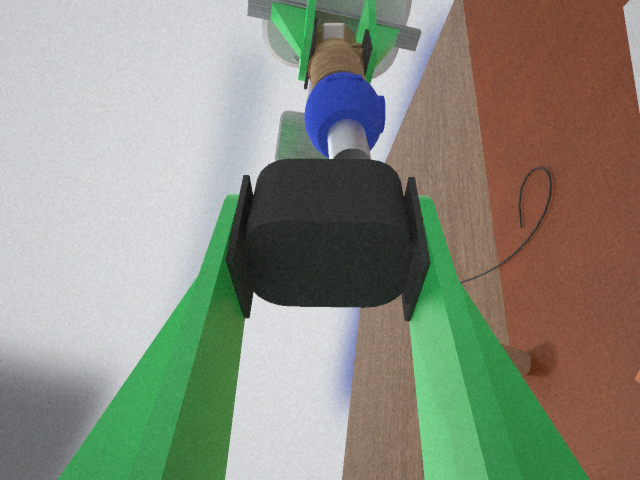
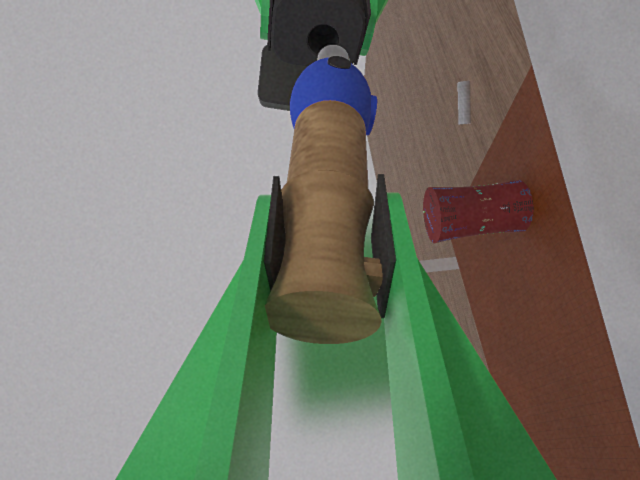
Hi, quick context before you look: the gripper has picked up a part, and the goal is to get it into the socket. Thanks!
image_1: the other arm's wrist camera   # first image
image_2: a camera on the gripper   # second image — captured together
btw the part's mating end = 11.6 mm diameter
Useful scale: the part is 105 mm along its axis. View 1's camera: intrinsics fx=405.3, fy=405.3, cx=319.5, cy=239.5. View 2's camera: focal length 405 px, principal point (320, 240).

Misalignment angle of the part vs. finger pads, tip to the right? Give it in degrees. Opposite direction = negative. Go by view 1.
2.2

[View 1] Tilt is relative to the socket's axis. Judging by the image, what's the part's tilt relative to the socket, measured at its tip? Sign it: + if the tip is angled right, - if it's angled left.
3.1°

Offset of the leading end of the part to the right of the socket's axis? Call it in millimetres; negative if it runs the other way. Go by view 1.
3

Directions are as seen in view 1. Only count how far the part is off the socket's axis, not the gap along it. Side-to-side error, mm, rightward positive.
3 mm

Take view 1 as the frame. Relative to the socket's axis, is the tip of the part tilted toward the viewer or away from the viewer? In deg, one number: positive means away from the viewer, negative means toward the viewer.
-2.8
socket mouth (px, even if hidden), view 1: (339, 197)
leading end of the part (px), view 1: (351, 166)
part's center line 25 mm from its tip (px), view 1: (344, 124)
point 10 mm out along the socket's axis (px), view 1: (338, 173)
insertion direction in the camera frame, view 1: [-0.02, 0.71, -0.71]
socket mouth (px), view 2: (323, 41)
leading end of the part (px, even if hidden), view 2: (333, 60)
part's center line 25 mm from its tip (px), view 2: (331, 97)
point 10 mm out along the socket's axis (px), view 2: (323, 54)
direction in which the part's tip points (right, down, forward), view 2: [0.04, -0.76, 0.65]
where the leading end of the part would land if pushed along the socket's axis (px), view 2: (332, 40)
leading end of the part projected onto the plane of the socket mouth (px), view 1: (352, 199)

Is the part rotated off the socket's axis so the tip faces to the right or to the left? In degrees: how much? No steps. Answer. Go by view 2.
right, 2.2°

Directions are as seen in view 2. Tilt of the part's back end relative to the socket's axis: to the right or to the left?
left
